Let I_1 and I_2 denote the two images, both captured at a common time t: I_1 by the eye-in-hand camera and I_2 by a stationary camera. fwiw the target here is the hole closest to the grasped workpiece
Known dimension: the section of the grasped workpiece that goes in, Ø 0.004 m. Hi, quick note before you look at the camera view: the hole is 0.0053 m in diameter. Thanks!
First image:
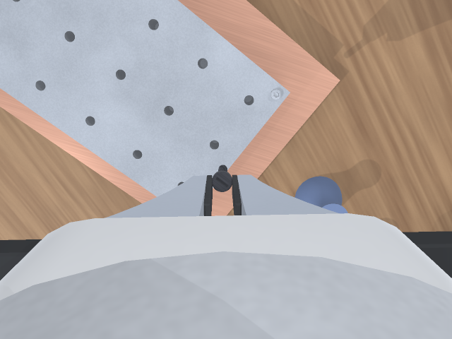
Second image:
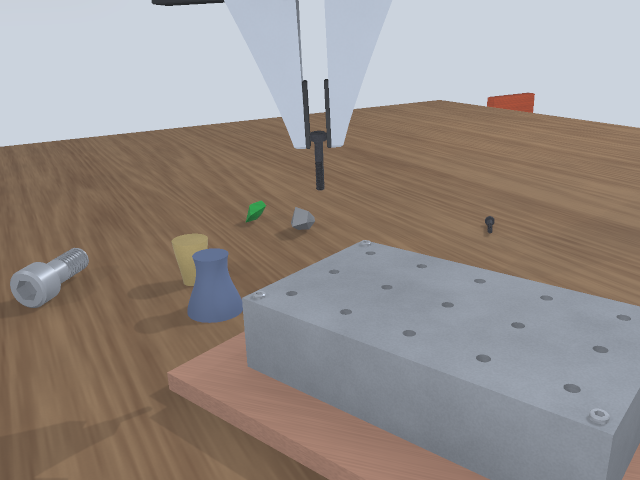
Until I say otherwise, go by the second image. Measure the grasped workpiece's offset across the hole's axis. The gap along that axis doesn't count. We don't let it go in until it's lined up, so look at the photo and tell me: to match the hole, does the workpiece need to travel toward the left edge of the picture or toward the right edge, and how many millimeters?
Toward the right edge, 5.4 mm
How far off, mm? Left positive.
5.4 mm
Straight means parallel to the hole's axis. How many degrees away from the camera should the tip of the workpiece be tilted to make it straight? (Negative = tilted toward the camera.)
-6°
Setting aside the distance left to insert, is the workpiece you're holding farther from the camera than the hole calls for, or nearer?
Farther
